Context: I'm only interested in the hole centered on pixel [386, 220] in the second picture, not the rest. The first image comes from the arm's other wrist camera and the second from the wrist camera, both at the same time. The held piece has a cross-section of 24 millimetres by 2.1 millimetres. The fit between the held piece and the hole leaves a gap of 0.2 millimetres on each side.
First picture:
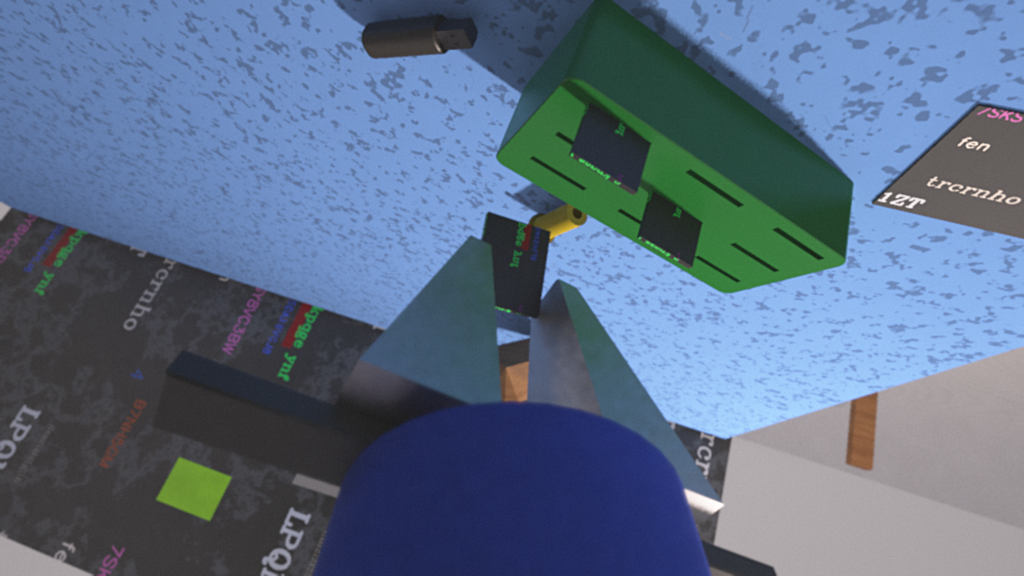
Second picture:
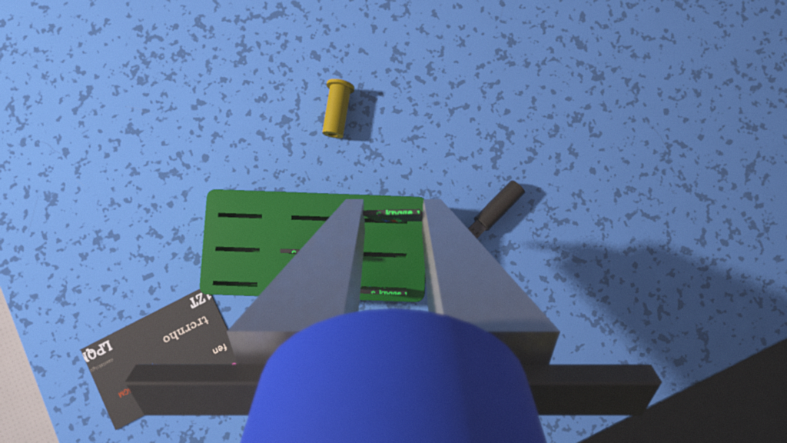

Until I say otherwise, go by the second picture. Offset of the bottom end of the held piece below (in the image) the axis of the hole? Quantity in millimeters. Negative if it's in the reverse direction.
2

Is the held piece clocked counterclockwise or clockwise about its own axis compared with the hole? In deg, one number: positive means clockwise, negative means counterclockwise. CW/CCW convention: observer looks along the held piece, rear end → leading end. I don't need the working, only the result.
-2

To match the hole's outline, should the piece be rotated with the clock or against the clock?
with

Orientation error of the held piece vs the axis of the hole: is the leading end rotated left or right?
right

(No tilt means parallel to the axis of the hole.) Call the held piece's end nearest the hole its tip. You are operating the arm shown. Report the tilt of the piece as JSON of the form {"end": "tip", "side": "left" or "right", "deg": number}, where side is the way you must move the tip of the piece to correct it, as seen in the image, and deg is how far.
{"end": "tip", "side": "left", "deg": 11}

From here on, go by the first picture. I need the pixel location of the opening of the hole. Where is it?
(558, 173)

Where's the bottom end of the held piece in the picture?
(519, 222)

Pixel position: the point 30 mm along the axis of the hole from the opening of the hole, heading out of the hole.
(534, 241)

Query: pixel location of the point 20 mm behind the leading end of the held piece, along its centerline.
(510, 276)

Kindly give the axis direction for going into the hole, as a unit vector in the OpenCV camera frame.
[0.32, -0.88, 0.36]

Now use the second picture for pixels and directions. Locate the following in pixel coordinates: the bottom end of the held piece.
(402, 219)

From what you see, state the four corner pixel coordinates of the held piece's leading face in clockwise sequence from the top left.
(378, 217), (427, 217), (427, 221), (378, 222)

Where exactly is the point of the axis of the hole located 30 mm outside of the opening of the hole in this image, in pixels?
(385, 215)

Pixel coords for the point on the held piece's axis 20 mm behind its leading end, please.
(395, 215)

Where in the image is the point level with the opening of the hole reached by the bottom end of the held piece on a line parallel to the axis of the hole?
(401, 224)

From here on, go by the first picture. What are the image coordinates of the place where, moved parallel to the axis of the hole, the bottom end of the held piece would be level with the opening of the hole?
(542, 160)

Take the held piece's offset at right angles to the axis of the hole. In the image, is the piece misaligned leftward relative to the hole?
Yes

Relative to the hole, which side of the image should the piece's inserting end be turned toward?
Right

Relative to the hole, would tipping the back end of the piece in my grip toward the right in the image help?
No
